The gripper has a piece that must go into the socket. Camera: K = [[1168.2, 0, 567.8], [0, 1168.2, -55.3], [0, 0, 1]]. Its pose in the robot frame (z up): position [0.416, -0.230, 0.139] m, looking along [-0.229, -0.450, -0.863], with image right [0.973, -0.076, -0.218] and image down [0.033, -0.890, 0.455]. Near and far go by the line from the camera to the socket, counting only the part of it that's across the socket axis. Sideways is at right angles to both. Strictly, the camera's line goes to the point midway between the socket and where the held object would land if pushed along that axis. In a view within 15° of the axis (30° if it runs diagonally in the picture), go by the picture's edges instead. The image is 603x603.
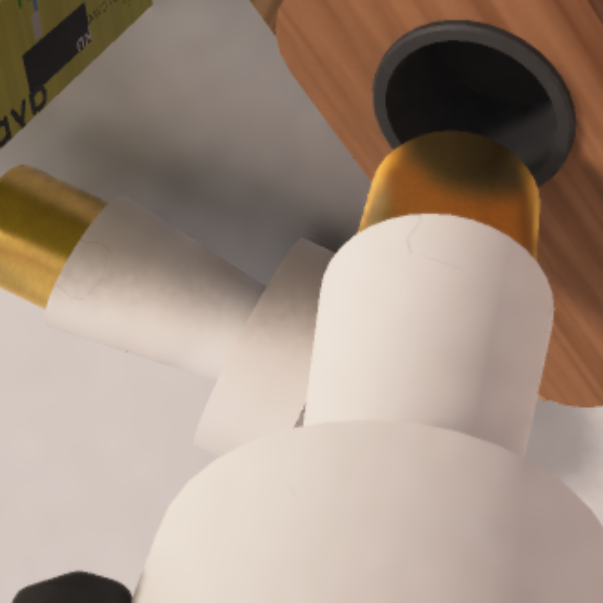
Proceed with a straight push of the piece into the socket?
No. Tilt the piece's back end 10 deg left and 6 deg away from the camera, pivoting on its tip. Move the piece 2.4 mm left and 4.9 mm towards the camera. Then push it straight in.
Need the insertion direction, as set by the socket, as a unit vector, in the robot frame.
[0.00, 0.00, -1.00]
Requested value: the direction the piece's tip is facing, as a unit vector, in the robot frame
[-0.20, -0.02, -0.98]
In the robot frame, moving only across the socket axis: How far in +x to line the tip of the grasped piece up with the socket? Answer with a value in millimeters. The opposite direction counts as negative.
0.1
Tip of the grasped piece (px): (455, 197)
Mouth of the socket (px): (470, 116)
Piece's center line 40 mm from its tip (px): (400, 520)
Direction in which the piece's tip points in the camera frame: [0.02, -0.43, 0.90]
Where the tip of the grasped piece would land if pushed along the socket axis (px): (475, 156)
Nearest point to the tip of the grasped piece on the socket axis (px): (450, 157)
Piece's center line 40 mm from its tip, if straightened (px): (303, 522)
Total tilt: 12 deg
